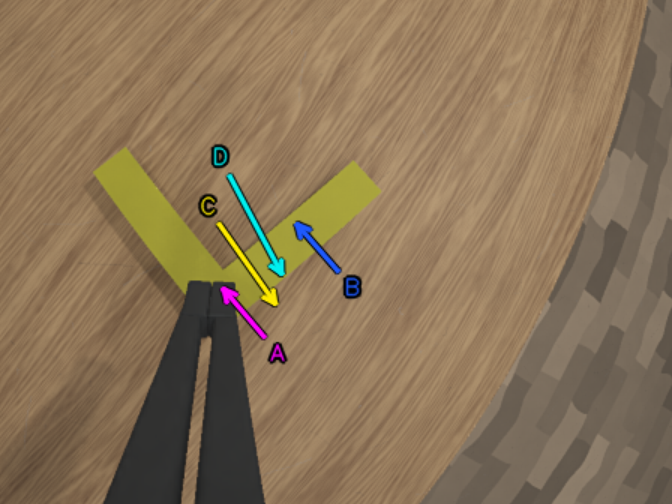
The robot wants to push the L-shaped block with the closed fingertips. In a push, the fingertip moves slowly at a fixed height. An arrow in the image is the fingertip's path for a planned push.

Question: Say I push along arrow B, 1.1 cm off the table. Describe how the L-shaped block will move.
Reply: It slides, and turns counterclockwise by about 15° (seen from above).
